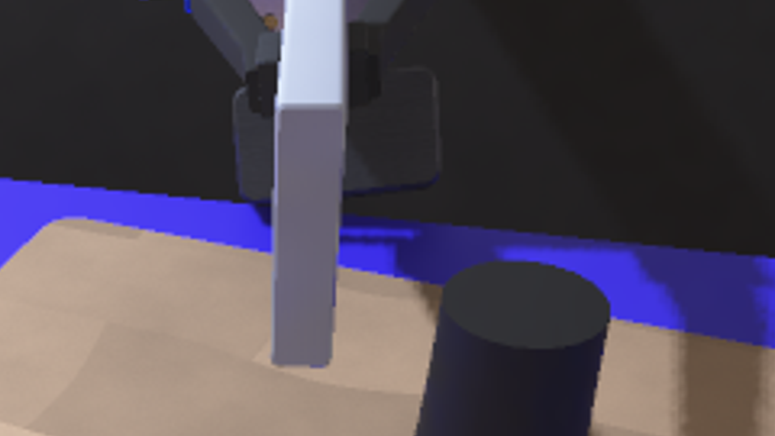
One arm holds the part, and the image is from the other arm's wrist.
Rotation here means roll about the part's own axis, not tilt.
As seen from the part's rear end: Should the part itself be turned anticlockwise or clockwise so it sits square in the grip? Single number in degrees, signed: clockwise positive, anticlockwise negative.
8
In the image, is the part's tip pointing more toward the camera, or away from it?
toward
